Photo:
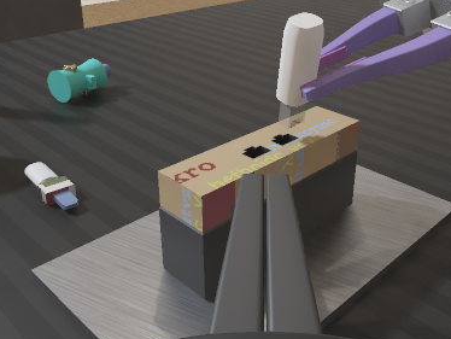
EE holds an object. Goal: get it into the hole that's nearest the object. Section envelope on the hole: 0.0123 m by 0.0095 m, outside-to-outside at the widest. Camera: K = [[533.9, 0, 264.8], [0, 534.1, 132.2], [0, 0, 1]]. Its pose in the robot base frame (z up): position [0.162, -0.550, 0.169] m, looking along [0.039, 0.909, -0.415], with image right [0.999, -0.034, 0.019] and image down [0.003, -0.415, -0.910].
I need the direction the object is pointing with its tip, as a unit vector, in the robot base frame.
[-0.06, 0.23, -0.97]
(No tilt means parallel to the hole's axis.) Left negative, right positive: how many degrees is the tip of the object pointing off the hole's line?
-5°
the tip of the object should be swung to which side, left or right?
right
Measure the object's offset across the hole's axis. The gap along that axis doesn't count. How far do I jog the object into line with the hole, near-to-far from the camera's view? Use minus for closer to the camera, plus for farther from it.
-3.1 mm
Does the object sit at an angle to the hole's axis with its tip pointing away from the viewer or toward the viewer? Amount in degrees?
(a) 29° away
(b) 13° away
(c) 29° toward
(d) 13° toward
b
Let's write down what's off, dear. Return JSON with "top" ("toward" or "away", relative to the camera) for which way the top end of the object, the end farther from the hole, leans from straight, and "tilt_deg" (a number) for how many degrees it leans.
{"top": "toward", "tilt_deg": 13}
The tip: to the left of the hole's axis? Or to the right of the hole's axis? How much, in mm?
2.7 mm right
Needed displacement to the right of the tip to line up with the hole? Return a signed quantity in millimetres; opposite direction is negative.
-2.7
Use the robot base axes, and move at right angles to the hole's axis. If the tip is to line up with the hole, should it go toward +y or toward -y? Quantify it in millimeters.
2.9 mm -y
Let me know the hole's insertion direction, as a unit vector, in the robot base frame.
[0.00, 0.00, -1.00]
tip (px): x=291, y=122
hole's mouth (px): x=284, y=139
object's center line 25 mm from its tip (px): x=297, y=78
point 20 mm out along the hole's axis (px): x=286, y=101
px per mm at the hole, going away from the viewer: 0.9
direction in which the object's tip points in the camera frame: [-0.08, 0.79, 0.61]
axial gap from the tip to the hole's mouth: 7.9 mm
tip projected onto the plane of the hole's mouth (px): x=290, y=137
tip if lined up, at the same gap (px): x=285, y=124
